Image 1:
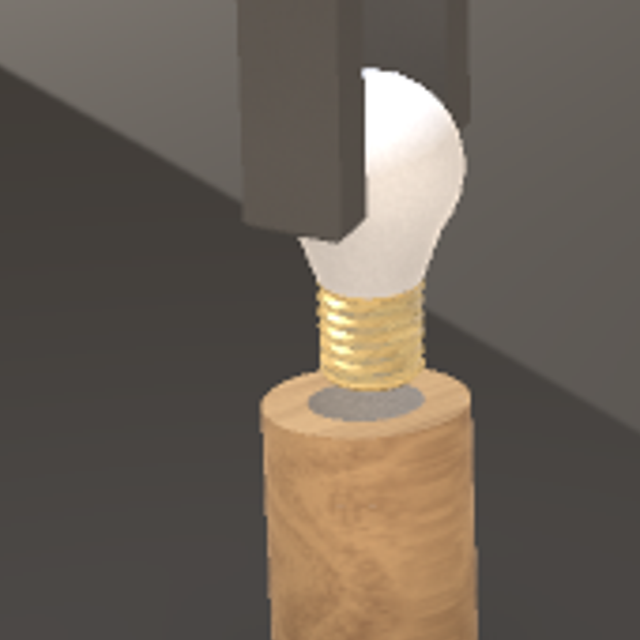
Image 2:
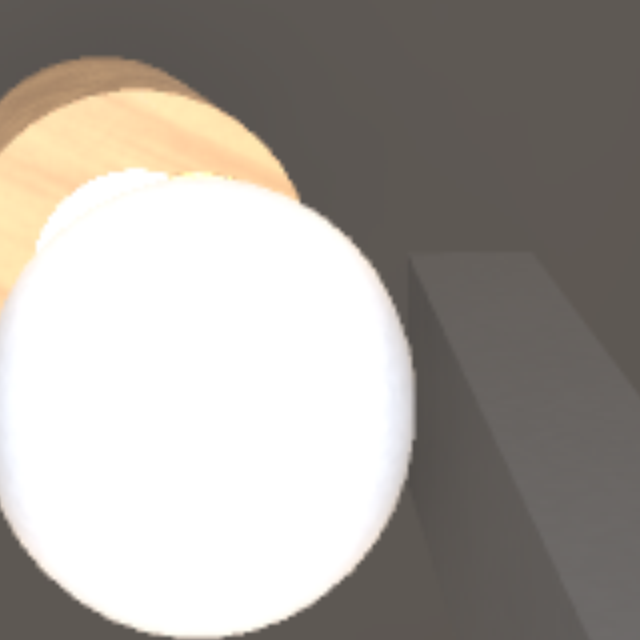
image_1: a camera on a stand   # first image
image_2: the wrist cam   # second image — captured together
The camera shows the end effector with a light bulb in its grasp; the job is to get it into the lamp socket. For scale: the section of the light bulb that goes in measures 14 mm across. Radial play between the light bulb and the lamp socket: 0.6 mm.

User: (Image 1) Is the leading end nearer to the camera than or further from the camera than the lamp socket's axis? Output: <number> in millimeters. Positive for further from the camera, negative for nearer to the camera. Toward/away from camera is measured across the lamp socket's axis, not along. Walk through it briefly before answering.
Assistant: Leading end at [371, 369], lamp socket at [366, 400]
Gap along the axis ≈ 2.7 mm
Pushed straight in, it lands at [372, 388]
Its miss has a component of 12.0 px further from the camera
Scale that way ≈ 2.65 px/mm
Offset = 12.0 / 2.65 = 4.5 mm
Answer: 4.5
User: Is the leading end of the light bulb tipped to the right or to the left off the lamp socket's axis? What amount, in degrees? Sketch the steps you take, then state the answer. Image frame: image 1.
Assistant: Leading end at [371, 369]
30 mm back along its center line: [368, 162]
If it were straight, that would be at [363, 150]
The difference has a component of 3.7 px to the right
At about 7.79 px/mm, that's 3.7 / 7.79 = 0.5 mm
Its back end leans asin(0.5 / 30) = 1° that way, so its leading end points to the left
Answer: 1° left
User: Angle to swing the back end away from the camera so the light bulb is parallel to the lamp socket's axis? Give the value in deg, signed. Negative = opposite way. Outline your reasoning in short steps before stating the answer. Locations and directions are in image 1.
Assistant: Leading end at [371, 369]
30 mm back along its center line: [368, 162]
If it were straight, that would be at [363, 150]
The difference has a component of 9.6 px nearer to the camera
At about 2.22 px/mm, that's 9.6 / 2.22 = 4.3 mm
Its back end leans asin(4.3 / 30) = 8° that way, so its leading end points further from the camera
Answer: 8
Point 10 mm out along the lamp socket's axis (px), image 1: [363, 328]
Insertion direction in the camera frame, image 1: [0.01, 0.96, 0.26]
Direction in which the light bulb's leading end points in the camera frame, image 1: [-0.02, 0.92, 0.40]
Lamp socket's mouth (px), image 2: [134, 273]
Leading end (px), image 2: [197, 261]
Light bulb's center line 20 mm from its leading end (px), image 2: [198, 345]
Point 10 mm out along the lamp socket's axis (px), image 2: [147, 300]
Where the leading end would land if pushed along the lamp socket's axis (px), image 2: [193, 255]
